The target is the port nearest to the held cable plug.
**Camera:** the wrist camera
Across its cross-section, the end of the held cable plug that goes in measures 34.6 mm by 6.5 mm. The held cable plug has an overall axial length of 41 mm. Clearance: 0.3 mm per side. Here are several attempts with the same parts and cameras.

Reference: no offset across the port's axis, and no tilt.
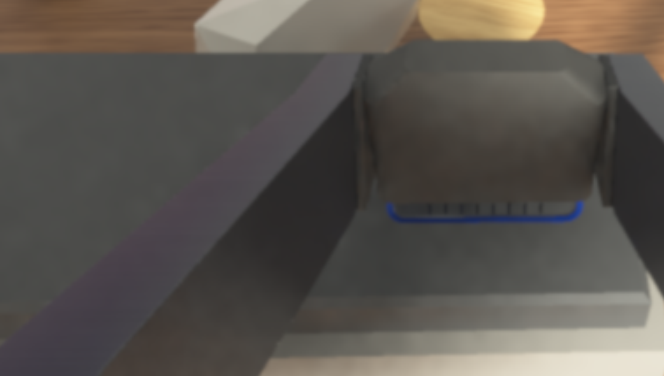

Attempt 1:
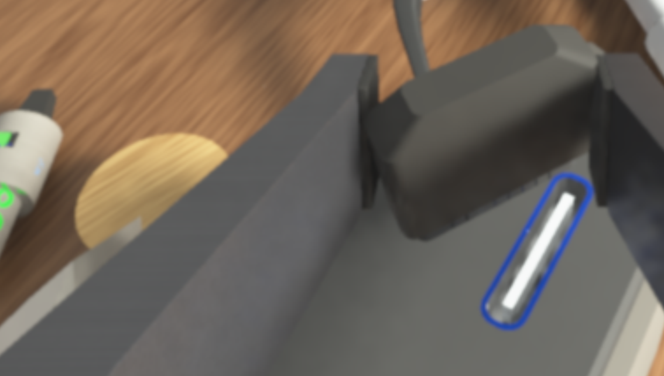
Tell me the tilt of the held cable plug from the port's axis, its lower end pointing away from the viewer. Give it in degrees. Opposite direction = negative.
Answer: 7

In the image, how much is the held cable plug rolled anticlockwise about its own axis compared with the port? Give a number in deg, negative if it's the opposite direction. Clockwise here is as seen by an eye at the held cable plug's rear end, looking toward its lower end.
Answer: -34

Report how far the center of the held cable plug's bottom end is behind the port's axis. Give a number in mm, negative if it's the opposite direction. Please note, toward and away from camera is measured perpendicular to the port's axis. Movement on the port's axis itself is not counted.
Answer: 4.4
